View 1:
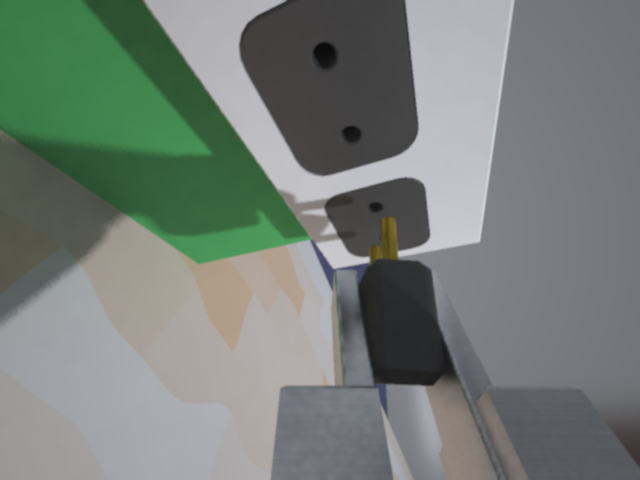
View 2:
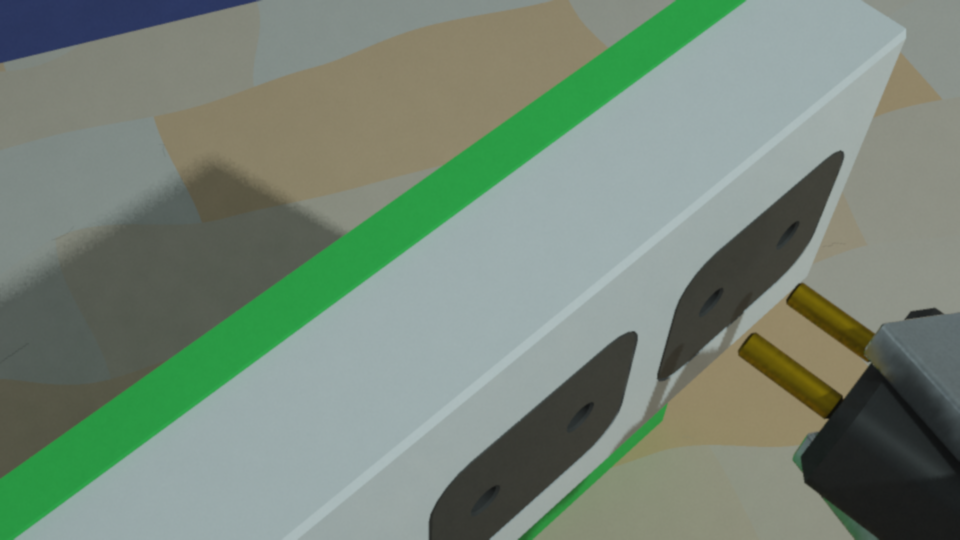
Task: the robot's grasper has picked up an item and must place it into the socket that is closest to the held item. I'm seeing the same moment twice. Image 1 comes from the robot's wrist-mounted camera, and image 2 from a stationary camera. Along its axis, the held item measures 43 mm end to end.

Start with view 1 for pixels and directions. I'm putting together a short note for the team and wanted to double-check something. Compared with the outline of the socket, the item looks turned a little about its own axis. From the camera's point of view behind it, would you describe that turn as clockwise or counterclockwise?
Clockwise

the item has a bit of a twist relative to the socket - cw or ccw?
cw

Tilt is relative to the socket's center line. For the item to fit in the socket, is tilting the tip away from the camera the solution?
Yes

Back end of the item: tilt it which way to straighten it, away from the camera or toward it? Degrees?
Toward the camera, 7°

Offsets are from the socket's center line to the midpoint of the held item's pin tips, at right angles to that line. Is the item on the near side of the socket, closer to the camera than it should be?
Yes

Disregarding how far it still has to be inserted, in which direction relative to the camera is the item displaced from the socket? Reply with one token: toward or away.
toward

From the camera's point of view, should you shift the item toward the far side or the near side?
The far side

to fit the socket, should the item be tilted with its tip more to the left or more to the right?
left

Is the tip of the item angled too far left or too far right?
Too far right

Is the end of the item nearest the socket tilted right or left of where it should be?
right
